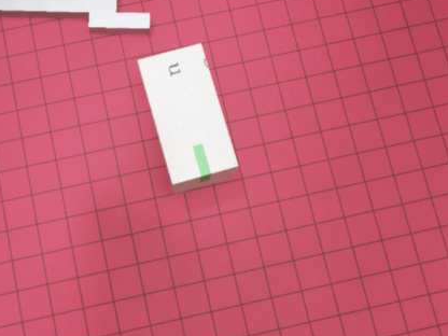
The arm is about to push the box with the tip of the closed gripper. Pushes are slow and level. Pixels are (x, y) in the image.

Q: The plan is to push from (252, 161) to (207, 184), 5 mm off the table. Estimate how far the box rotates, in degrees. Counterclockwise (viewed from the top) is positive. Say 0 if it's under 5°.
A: -26
